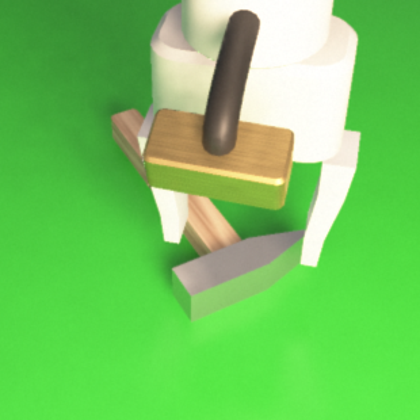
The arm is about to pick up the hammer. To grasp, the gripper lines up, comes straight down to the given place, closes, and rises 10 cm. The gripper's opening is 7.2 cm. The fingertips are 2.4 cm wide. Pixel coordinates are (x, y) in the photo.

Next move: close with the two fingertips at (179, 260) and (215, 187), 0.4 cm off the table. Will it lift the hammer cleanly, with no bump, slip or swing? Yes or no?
Yes
